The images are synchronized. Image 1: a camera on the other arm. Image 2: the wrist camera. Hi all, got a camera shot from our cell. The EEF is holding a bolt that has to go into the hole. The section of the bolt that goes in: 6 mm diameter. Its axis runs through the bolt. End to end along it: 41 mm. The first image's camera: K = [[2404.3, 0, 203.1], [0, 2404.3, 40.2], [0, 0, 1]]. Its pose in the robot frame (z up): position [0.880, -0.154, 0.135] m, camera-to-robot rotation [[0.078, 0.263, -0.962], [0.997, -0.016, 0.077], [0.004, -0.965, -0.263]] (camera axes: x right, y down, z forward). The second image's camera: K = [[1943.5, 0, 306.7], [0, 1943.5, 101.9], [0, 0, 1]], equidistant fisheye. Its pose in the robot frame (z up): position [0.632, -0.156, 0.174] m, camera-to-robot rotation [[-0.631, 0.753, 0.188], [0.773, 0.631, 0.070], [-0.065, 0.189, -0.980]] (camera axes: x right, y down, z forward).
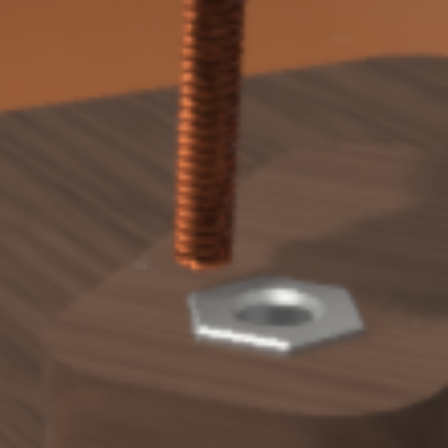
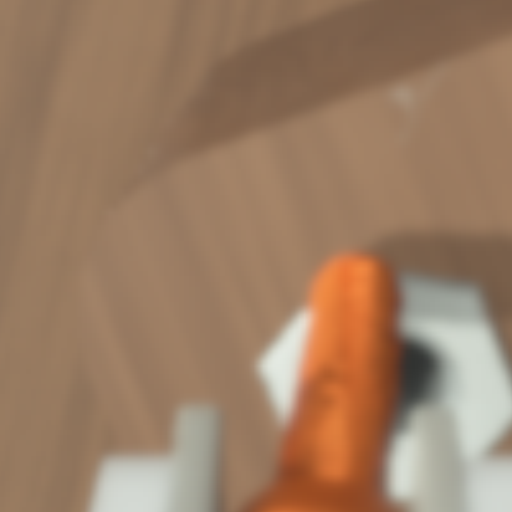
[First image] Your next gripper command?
Tilt the bolt's back end 2 deg left and 3 deg farther from the camera, pivoting on its tip. Shift the bolt 7.0 mm right and 4.0 mm closer to the camera. Then guide it straight in.
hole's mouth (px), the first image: (275, 307)
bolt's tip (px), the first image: (202, 259)
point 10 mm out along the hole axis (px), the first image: (276, 208)
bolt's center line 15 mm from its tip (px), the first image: (209, 112)
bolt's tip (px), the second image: (358, 295)
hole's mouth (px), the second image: (392, 390)
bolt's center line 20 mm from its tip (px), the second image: (341, 420)
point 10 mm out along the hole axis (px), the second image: (388, 443)
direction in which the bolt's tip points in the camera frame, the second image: [0.07, -0.25, 0.96]
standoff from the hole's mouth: 3.4 mm
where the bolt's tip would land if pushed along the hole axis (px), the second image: (361, 280)
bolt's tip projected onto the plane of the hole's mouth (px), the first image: (202, 292)
